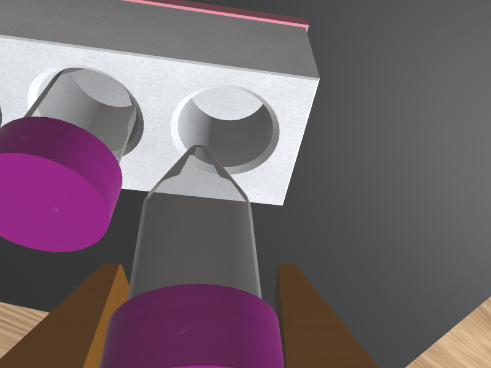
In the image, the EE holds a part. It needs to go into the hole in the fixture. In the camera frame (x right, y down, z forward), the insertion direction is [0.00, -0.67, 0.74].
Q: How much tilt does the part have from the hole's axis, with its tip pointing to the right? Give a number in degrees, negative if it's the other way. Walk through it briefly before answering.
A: Tip at (198, 153)
50 mm back along its center line: (195, 315)
If it were straight, that would be at (175, 315)
The difference has a component of 20.1 px to the right
At about 5.29 px/mm, that's 20.1 / 5.29 = 3.8 mm
Its tail end leans asin(3.8 / 50) = 4° that way, so its tip points to the left
Answer: -4
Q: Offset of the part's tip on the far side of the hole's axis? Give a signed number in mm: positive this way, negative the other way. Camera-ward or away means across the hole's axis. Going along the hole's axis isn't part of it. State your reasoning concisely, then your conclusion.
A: Tip at (198, 153), hole at (225, 133)
Gap along the axis ≈ 9.5 mm
Pushed straight in, it lands at (201, 134)
Its miss has a component of 3.3 px further from the camera
Scale that way ≈ 2.74 px/mm
Offset = 3.3 / 2.74 = 1.2 mm
Answer: 1.2
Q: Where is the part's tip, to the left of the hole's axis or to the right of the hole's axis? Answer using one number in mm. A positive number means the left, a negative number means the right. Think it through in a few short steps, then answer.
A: Tip at (198, 153), hole at (225, 133)
Gap along the axis ≈ 9.5 mm
Pushed straight in, it lands at (201, 134)
Its miss has a component of 23.4 px to the left
Scale that way ≈ 3.35 px/mm
Offset = 23.4 / 3.35 = 7.0 mm
Answer: 7.0
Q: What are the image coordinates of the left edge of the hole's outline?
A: (176, 128)
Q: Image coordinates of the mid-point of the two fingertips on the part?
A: (201, 279)
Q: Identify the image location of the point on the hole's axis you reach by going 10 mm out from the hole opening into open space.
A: (223, 154)
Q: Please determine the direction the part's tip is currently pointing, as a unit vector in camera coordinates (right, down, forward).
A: [-0.07, -0.67, 0.74]
